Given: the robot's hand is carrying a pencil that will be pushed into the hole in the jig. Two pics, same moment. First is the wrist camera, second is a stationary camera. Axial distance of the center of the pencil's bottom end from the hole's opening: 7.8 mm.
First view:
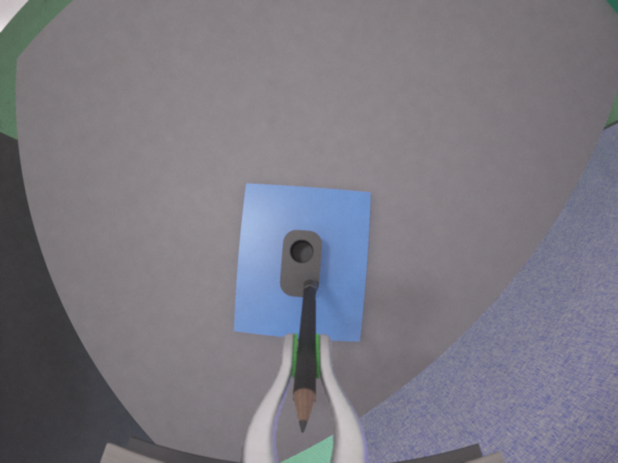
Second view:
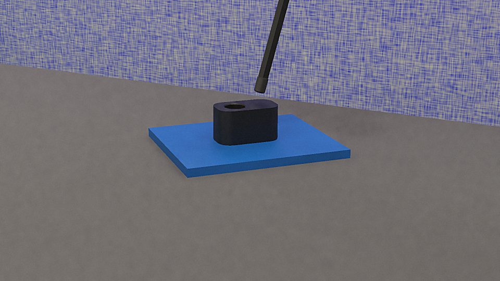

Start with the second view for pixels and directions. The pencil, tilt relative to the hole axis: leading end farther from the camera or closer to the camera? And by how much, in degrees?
closer, 6.1°

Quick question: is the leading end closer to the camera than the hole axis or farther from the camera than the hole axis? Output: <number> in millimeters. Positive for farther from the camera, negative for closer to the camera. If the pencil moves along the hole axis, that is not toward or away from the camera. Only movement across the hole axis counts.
16.8

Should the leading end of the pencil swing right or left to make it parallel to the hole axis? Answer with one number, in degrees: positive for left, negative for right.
-14.5

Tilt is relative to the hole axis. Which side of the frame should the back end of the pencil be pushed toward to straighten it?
Left

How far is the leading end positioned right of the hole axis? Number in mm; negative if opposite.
20.0

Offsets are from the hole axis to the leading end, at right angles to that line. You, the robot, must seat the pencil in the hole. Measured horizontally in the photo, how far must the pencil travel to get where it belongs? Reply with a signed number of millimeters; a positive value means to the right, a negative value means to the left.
-20.0 mm
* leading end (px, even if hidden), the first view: [310, 285]
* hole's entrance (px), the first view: [301, 251]
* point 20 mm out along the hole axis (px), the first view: [300, 250]
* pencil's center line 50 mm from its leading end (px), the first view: [308, 316]
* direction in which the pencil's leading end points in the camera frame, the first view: [0.02, -0.18, 0.98]
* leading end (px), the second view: [259, 92]
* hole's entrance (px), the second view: [234, 106]
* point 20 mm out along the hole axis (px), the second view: [234, 82]
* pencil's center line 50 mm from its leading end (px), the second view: [274, 33]
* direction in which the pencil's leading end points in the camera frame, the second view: [-0.26, 0.95, 0.18]
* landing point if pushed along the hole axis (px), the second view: [259, 101]
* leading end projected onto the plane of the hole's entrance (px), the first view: [310, 284]

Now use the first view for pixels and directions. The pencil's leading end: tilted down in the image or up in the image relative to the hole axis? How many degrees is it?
up, 15.7°

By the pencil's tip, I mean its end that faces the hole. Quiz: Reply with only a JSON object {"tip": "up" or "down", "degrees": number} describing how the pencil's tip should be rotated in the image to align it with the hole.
{"tip": "down", "degrees": 15.7}

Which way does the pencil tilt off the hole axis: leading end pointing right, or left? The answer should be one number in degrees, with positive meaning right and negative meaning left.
0.9
